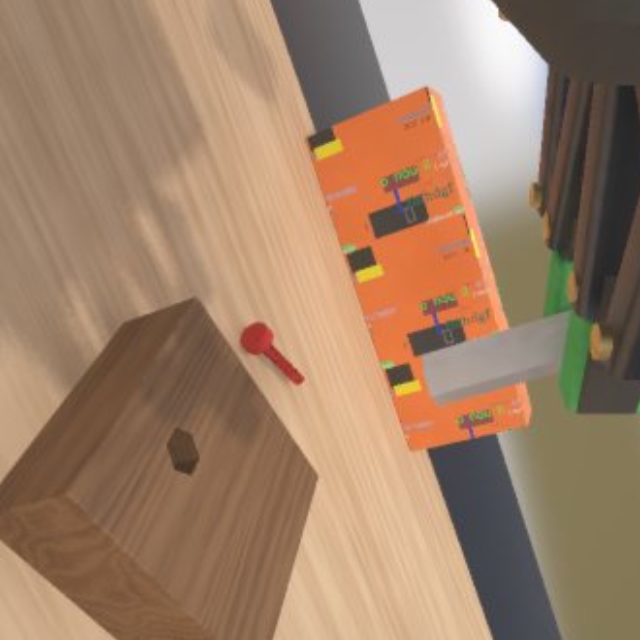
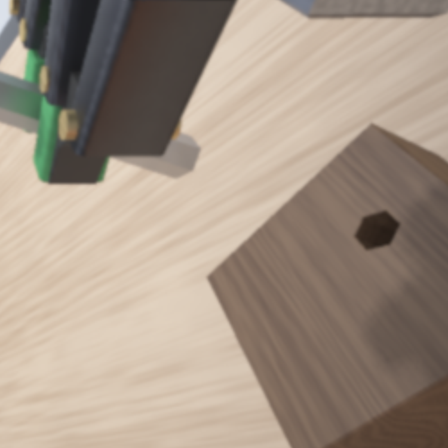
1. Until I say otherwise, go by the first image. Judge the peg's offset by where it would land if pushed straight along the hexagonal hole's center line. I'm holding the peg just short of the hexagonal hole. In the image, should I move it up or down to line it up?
down

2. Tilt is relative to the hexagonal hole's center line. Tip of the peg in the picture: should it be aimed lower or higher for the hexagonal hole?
higher

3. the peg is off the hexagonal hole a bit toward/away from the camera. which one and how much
away, 4 mm

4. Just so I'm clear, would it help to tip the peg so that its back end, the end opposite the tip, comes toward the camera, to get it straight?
Yes

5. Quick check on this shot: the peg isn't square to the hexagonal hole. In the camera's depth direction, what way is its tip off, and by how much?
Toward the camera, 7°
